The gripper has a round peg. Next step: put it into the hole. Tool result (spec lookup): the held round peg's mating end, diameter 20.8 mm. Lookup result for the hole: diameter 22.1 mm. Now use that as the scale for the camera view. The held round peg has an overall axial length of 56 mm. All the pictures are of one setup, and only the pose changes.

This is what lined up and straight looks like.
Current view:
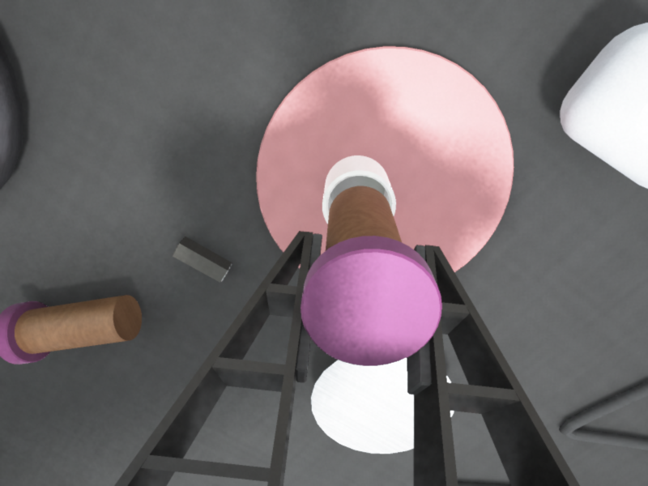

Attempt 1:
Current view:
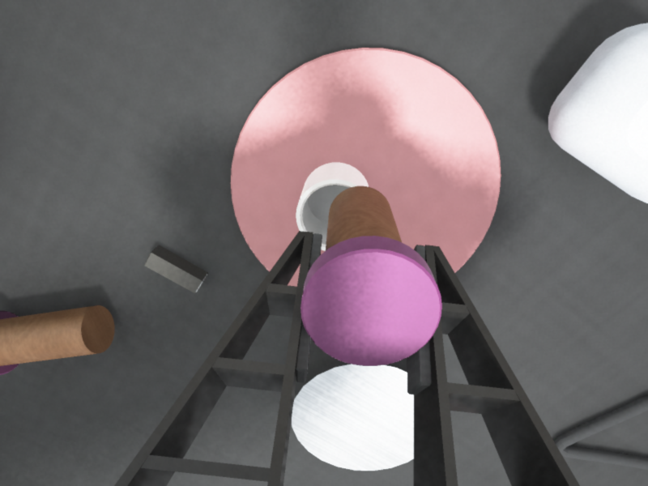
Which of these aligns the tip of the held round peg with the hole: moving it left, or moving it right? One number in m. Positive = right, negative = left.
-0.008
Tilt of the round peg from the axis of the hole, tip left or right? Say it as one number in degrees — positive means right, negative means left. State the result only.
0
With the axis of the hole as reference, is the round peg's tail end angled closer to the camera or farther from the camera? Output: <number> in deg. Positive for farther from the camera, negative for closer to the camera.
0
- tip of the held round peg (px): (359,216)
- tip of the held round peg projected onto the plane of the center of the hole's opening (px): (359,215)
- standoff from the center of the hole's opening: 0.000 m

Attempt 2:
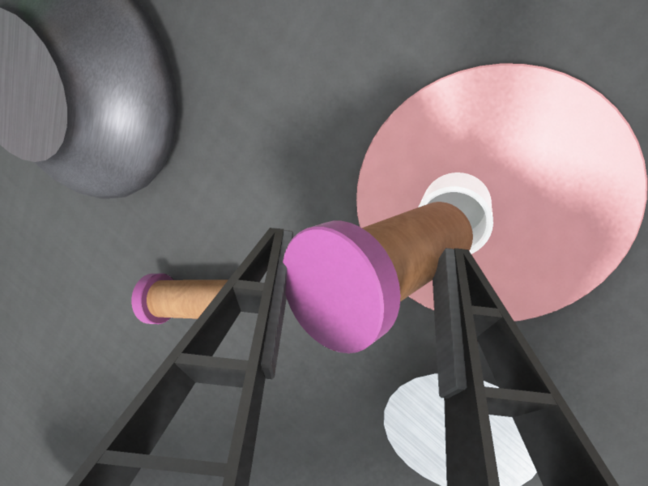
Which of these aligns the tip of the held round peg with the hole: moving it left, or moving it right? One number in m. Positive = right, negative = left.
0.003
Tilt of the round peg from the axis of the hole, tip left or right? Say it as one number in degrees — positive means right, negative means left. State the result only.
21
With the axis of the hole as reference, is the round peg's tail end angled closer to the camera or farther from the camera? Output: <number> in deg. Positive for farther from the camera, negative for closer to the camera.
-1
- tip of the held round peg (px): (440,234)
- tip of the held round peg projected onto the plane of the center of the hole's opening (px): (444,219)
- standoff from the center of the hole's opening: 0.015 m

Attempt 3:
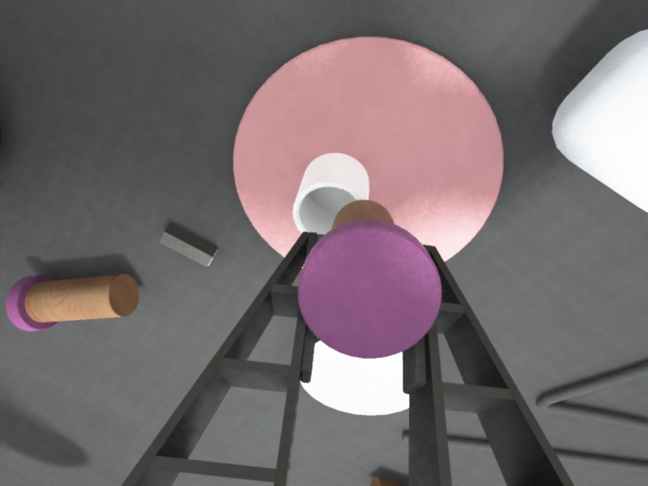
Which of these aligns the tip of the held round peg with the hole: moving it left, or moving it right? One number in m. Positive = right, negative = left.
-0.012
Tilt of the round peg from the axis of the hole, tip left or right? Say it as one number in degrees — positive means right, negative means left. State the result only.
0
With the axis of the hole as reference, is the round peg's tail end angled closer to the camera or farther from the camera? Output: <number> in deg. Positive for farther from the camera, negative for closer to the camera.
-21
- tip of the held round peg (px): (363,230)
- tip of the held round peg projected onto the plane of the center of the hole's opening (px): (363,222)
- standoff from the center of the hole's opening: 0.005 m

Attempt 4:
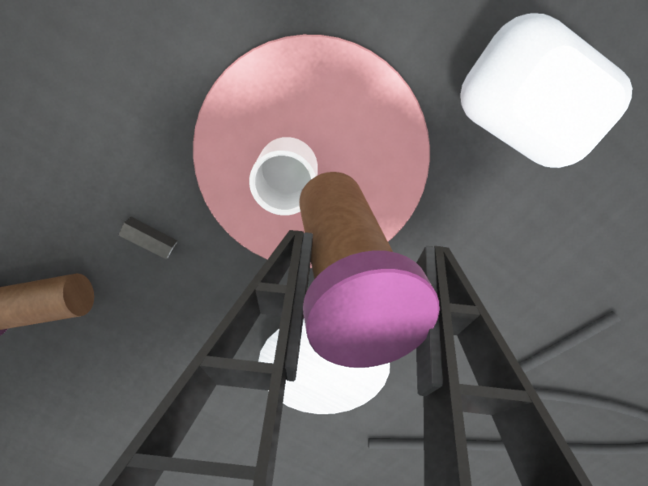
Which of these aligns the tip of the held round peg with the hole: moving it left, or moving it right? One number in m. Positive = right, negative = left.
-0.017
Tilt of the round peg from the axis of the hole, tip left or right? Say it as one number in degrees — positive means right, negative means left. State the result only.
-9
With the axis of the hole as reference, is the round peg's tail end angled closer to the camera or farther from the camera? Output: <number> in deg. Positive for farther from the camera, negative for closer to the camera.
6
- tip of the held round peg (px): (330,201)
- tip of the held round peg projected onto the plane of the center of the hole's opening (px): (329,177)
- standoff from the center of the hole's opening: 0.025 m

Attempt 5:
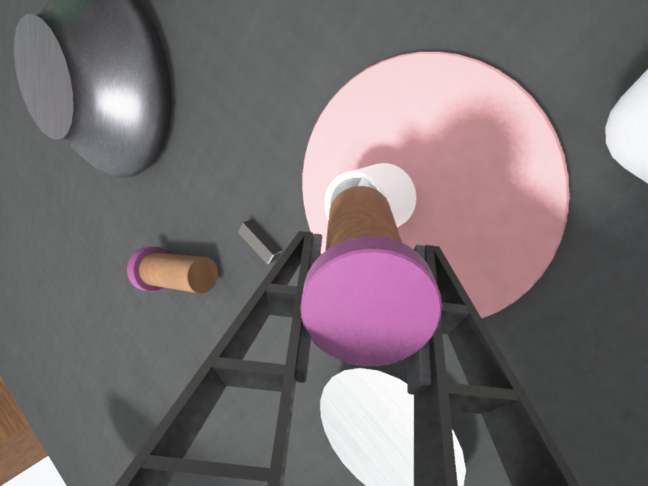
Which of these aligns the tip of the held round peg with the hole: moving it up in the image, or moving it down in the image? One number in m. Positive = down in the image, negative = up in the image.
-0.003
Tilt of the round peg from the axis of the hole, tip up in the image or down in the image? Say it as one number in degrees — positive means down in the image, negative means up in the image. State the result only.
-19
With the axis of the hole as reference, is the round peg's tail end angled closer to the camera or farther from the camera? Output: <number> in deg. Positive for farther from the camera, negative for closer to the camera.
-26
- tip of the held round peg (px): (359,216)
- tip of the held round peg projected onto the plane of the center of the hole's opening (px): (367,212)
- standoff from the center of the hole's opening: 0.006 m

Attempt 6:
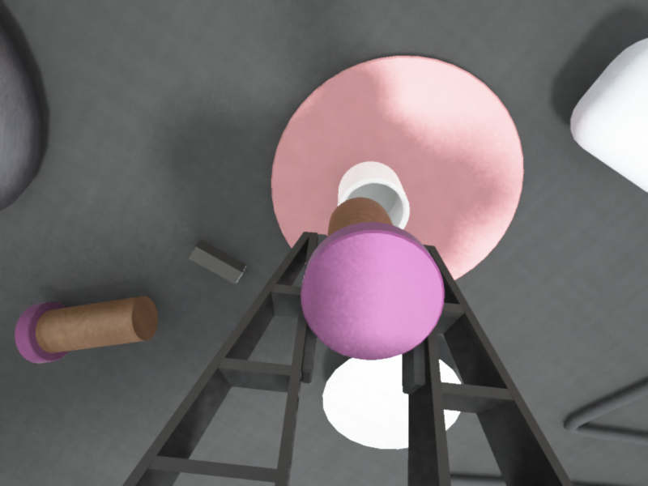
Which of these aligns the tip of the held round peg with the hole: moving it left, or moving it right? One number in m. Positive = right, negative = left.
0.005
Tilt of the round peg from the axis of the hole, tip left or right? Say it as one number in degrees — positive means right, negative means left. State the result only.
-2
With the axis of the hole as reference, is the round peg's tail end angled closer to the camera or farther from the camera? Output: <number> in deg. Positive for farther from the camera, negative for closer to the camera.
-8
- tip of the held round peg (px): (359,227)
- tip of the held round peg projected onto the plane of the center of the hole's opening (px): (358,213)
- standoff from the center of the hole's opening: 0.013 m

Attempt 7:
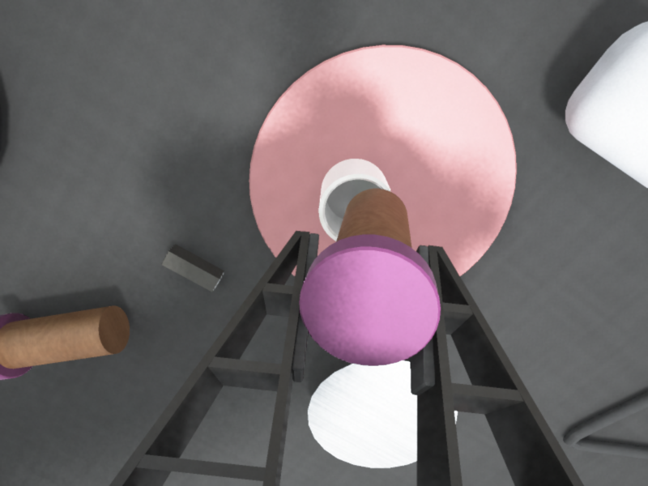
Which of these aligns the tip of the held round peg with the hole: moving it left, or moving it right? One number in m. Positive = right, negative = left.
-0.006
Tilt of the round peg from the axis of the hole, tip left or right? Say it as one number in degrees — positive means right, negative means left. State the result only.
7
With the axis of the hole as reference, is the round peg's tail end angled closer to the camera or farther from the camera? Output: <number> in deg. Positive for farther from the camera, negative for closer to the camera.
-2
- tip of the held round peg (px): (375,218)
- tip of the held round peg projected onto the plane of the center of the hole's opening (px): (375,215)
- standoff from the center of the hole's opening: 0.003 m
